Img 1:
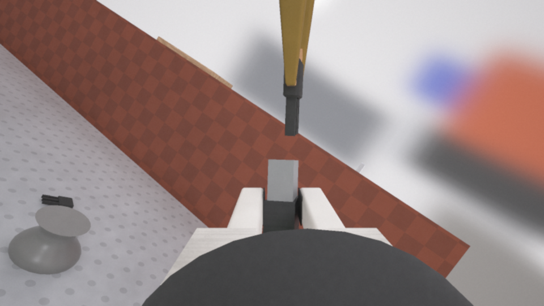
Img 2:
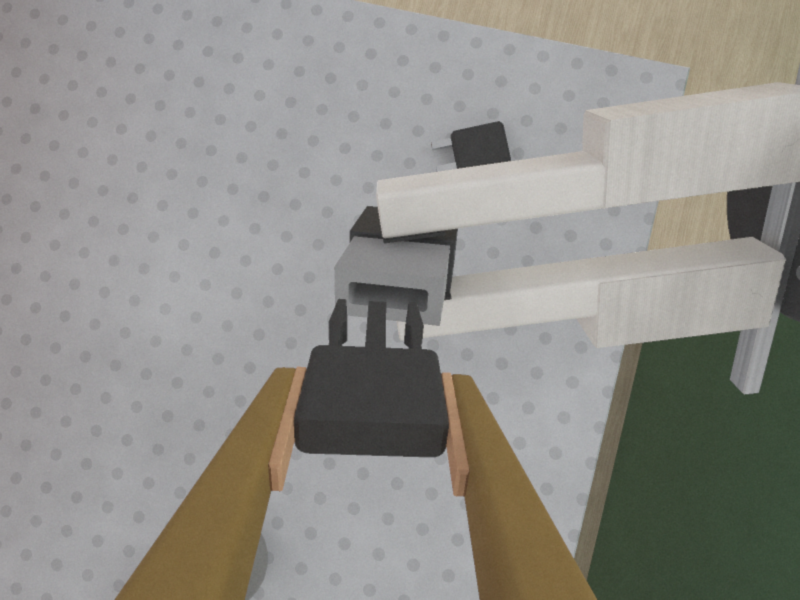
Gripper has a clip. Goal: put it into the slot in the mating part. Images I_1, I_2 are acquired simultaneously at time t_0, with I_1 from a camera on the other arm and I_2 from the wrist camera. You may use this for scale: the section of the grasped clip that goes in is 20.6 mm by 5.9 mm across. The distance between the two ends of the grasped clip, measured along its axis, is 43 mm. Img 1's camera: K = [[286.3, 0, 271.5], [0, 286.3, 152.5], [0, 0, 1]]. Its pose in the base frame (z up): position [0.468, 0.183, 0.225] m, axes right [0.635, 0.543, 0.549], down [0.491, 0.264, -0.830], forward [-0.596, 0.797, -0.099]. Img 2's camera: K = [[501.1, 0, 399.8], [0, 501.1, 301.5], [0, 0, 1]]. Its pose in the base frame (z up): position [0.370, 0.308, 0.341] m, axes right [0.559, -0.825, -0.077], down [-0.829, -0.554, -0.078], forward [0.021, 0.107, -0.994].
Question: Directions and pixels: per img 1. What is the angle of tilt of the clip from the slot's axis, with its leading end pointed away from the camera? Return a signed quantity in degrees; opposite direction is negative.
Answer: 10

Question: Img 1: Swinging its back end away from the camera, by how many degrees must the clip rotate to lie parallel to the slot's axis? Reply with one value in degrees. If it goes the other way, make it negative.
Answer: 10

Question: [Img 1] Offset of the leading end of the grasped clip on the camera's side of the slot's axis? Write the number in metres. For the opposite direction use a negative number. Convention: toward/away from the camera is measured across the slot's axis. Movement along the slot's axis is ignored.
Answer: 0.0004

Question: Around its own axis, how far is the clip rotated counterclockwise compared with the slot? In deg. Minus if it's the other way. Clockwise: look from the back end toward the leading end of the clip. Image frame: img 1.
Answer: -1

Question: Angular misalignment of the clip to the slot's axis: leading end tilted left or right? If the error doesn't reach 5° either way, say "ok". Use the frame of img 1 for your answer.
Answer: ok

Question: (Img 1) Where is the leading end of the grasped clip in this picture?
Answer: (291, 134)

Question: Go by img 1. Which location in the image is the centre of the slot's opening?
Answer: (284, 159)

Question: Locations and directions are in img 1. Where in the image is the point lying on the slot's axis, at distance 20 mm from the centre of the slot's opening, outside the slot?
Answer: (285, 126)

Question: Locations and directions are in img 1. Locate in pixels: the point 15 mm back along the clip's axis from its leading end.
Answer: (292, 109)

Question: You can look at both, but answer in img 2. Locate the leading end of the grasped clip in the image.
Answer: (377, 311)

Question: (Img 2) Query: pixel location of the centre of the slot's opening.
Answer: (387, 296)

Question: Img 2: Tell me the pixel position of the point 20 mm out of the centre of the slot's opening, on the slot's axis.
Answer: (373, 336)

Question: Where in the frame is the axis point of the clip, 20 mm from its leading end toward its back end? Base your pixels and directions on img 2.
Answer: (374, 358)

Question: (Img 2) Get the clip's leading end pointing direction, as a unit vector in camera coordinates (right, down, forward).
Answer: [-0.02, -0.45, 0.89]

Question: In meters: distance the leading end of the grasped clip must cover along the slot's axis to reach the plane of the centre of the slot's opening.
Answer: 0.0153 m

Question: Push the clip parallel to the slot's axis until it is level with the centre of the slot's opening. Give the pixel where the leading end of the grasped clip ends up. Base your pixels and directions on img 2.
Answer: (388, 283)

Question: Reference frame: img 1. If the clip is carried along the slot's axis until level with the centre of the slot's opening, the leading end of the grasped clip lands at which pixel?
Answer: (291, 160)
